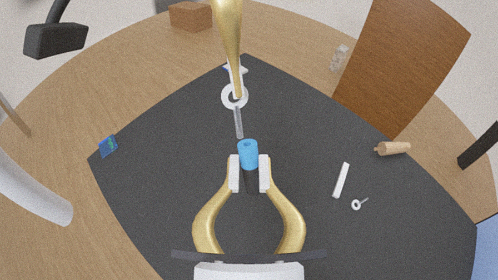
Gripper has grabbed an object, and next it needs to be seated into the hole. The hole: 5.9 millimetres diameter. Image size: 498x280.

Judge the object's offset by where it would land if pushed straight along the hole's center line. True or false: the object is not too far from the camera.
False
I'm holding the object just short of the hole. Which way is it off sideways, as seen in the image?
Left.
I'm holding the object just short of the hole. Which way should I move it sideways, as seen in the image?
Right.
